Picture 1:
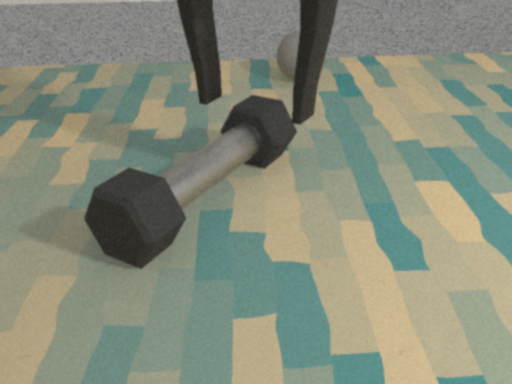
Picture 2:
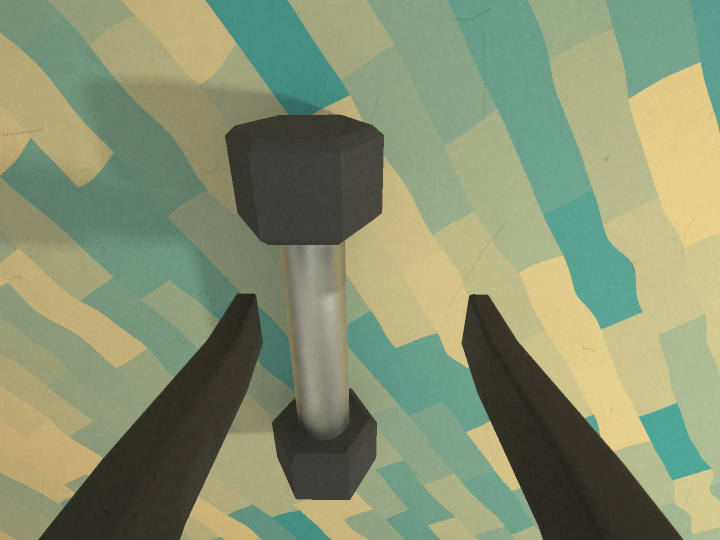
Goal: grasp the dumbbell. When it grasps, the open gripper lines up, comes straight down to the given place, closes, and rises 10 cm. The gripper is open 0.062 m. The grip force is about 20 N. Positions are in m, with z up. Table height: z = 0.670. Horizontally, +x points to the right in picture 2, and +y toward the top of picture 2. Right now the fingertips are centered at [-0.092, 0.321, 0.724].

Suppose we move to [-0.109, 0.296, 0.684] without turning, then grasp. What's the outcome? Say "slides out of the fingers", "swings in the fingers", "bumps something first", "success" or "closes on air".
success

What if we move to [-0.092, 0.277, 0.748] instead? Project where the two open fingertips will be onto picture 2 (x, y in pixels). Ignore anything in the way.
[260, 484] and [462, 486]

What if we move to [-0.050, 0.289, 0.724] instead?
[392, 396] and [574, 397]
